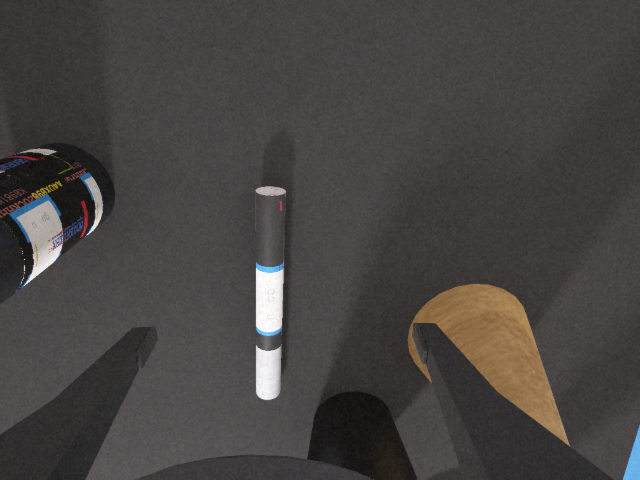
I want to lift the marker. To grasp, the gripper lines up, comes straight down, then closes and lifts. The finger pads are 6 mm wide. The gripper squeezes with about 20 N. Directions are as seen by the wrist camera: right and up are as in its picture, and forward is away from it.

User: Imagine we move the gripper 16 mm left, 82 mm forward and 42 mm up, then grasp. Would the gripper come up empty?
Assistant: No.

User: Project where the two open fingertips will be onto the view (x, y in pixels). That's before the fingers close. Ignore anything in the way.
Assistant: [188, 221] and [349, 220]
